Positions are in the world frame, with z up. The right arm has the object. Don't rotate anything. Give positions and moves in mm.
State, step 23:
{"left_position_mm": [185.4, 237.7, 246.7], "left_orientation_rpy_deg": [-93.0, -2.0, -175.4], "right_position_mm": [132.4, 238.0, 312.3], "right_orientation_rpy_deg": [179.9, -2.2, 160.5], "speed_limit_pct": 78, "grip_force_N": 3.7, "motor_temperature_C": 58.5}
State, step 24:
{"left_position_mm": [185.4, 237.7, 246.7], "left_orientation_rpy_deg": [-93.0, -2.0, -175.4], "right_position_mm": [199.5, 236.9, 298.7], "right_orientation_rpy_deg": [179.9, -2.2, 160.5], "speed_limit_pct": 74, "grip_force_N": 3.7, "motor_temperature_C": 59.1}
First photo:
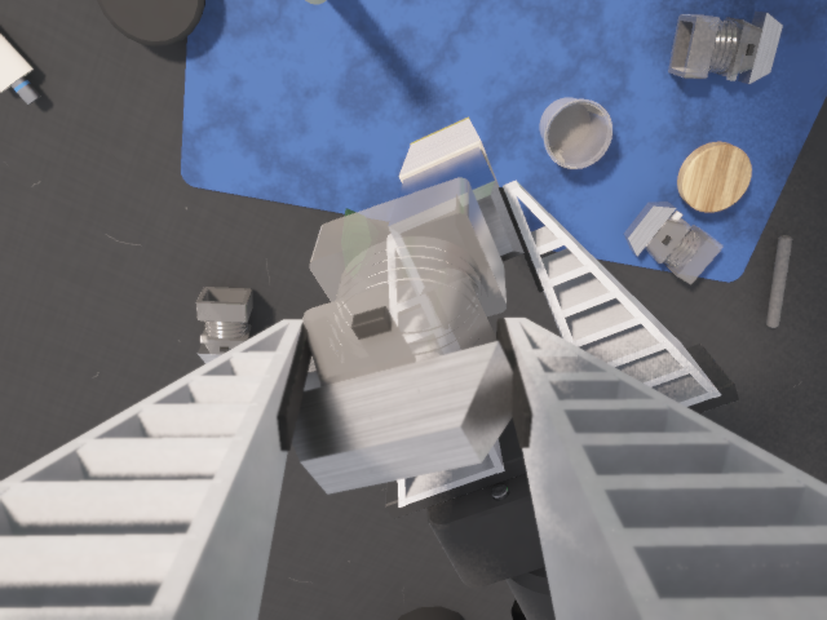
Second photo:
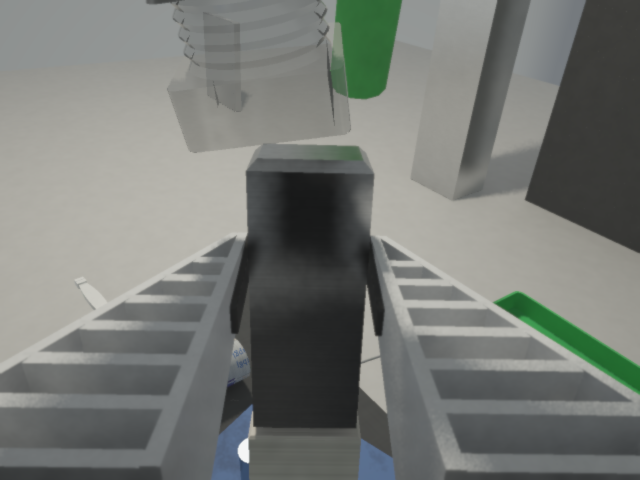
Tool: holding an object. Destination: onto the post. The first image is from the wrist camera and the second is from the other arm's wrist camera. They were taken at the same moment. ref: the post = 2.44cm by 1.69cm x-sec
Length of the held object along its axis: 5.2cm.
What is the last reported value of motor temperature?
59.1 C
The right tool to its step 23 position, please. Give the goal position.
[132.4, 238.0, 312.3]
